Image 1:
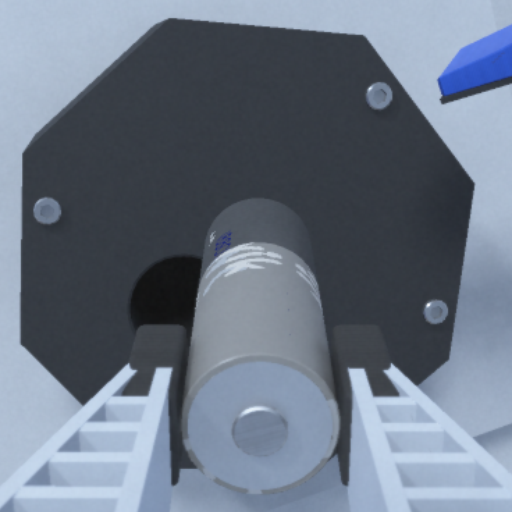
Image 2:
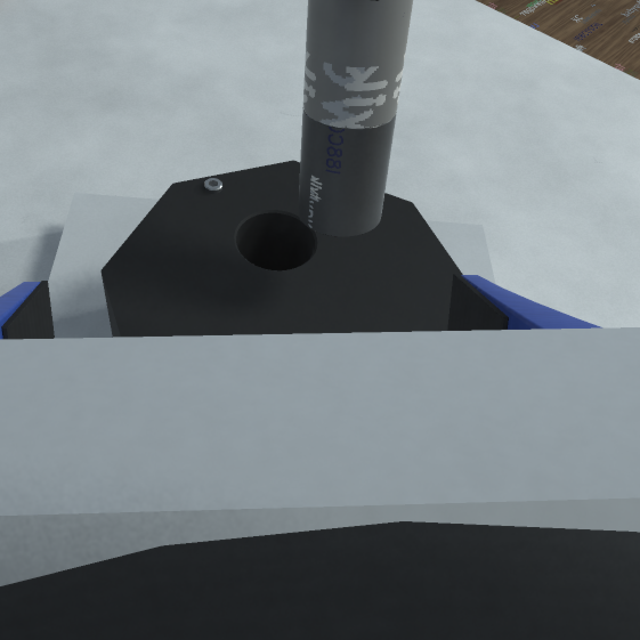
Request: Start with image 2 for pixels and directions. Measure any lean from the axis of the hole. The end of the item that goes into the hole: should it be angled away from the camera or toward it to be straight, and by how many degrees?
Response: Away from the camera, 10°

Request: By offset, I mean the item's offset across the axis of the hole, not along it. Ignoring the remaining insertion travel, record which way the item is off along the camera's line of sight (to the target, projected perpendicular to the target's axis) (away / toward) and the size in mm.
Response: Toward, 13.8 mm

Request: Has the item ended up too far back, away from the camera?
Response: No

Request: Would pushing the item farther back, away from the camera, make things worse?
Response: No

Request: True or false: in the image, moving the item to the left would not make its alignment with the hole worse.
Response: True

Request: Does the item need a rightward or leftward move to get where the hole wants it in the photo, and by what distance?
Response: Leftward, 13.9 mm

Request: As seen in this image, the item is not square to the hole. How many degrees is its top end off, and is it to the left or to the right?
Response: 6 degrees, to the left

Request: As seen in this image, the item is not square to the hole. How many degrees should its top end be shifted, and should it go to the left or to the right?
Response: 6 degrees, to the right
